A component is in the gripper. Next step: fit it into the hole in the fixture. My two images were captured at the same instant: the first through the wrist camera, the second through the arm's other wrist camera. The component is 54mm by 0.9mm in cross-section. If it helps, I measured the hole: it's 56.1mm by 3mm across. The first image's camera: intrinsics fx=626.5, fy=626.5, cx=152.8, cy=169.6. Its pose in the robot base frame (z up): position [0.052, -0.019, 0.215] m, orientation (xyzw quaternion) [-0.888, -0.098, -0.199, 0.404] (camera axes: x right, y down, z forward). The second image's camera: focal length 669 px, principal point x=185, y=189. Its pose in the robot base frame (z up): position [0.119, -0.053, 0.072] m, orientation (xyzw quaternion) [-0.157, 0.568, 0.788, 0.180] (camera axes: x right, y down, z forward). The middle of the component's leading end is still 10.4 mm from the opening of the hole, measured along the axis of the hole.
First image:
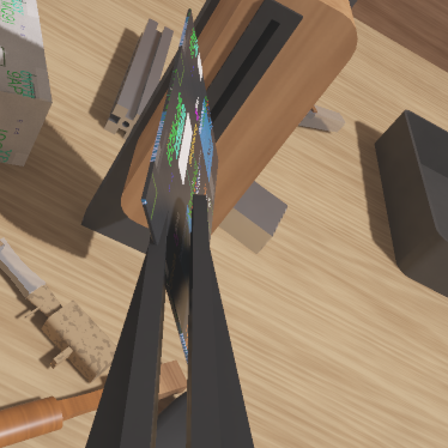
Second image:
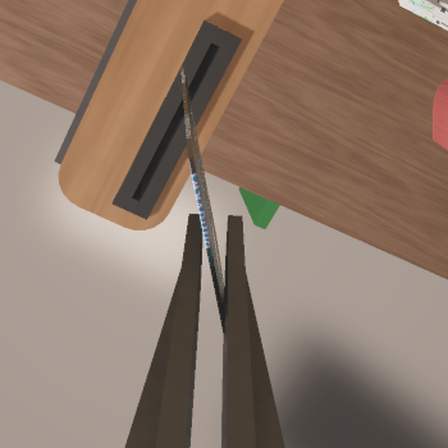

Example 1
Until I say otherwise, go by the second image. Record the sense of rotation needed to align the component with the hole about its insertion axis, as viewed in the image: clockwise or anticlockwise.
clockwise
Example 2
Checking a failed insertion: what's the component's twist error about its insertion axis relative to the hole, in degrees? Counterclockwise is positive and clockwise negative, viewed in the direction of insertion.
38°
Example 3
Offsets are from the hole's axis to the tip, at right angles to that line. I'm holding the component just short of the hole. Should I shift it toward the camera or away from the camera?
I should shift it toward the camera.
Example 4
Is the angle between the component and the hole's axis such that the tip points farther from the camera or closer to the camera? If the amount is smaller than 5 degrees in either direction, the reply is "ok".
ok
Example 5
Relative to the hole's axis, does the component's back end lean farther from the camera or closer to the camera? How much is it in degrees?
0 degrees
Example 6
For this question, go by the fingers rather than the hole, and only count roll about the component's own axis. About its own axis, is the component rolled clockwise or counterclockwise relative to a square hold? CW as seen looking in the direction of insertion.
counterclockwise
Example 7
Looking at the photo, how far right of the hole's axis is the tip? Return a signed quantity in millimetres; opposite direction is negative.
7.0
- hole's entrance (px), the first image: x=229, y=91
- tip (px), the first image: x=204, y=90
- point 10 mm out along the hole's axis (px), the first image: x=227, y=107
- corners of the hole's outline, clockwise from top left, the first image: x=271, y=19, x=280, y=23, x=193, y=152, x=185, y=149
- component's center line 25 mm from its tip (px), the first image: x=197, y=135
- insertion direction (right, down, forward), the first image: [0.14, -0.60, 0.79]
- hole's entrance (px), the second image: x=174, y=125
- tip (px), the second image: x=199, y=153
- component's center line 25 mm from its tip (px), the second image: x=202, y=181
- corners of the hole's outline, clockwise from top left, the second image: x=211, y=42, x=220, y=47, x=140, y=201, x=131, y=198
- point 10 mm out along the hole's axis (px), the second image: x=174, y=134
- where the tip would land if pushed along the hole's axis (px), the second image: x=197, y=143
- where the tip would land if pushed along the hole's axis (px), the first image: x=207, y=74
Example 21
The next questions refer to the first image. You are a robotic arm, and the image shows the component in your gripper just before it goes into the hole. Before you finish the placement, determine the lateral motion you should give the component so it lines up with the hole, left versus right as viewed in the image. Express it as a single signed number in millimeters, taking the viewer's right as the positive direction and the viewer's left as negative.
+7.8 mm
